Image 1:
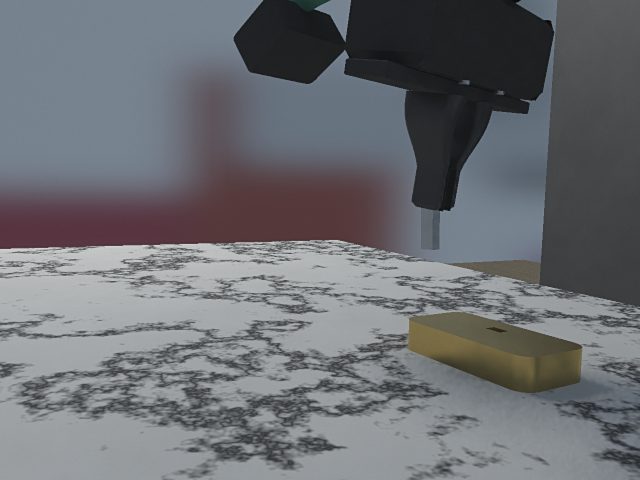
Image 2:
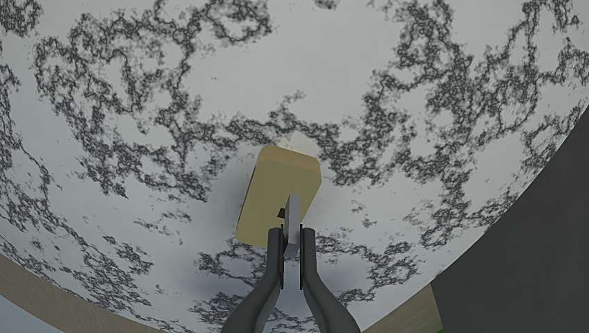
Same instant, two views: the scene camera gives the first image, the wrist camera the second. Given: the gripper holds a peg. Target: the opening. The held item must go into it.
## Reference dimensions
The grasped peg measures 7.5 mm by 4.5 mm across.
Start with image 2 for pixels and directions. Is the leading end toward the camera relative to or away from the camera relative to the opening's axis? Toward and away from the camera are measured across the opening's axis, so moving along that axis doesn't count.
Toward
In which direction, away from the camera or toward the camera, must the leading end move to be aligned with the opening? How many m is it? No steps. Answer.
0.0373 m away
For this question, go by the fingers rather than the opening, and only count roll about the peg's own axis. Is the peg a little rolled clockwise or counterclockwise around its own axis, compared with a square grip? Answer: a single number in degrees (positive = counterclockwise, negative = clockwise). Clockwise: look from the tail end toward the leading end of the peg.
-16
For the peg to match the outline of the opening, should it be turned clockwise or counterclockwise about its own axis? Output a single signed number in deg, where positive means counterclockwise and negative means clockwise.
-3
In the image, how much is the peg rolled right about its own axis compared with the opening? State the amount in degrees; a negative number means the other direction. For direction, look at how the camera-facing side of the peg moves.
-3
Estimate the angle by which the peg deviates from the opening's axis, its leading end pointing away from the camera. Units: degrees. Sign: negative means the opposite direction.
+3
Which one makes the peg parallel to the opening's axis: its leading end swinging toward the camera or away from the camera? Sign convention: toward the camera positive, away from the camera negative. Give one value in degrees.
+3
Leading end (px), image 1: (430, 249)
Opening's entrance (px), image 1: (496, 329)
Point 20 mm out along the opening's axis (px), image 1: (499, 282)
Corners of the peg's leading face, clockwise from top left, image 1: (420, 249), (427, 248), (439, 249), (432, 250)
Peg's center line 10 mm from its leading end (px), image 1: (430, 227)
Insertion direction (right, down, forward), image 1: [-0.03, 0.99, 0.10]
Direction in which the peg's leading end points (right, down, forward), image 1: [0.01, 1.00, 0.07]
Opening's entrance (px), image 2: (282, 213)
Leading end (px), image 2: (292, 201)
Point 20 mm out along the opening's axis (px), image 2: (281, 239)
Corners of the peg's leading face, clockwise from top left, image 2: (289, 193), (300, 195), (295, 208), (285, 206)
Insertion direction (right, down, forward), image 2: [0.01, -0.58, 0.82]
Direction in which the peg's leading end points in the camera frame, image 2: [0.00, -0.54, 0.84]
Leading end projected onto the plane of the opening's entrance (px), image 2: (293, 160)
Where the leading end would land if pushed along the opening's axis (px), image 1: (427, 313)
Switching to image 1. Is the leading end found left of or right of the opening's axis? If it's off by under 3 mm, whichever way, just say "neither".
Left
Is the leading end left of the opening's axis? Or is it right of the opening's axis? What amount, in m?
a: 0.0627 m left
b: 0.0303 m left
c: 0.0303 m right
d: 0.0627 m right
b
